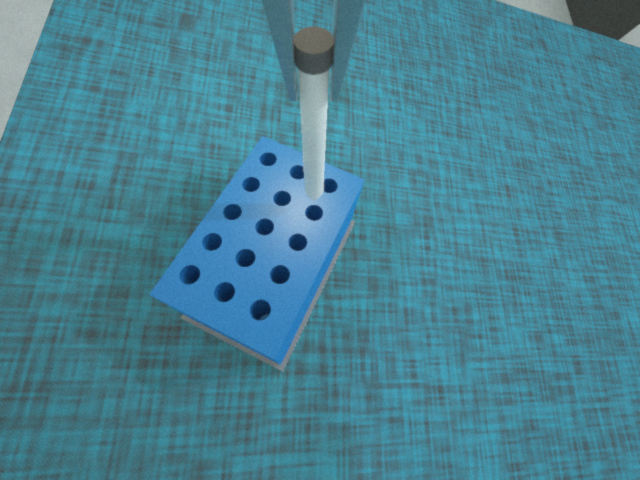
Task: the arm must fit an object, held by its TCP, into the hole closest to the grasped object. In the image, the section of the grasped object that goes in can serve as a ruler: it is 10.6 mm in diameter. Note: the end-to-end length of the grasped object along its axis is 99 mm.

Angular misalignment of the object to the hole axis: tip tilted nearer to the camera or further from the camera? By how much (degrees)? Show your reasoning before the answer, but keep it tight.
If it were straight, the object would be seen about 31° from end-on
It's seen about 30° from end-on
Its rear end leans 31 - 30 = 1° nearer to the camera, so its tip points further from the camera
So: 1 deg further
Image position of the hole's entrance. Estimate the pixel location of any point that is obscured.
(314, 212)
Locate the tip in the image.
(314, 198)
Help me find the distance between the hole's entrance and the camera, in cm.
20.5 cm
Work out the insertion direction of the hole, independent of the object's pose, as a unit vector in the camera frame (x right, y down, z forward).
[-0.06, 0.40, 0.91]
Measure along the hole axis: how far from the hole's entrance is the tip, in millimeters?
13.2 mm
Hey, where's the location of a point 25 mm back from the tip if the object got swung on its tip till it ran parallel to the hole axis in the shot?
(316, 174)
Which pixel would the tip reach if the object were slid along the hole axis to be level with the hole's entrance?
(313, 209)
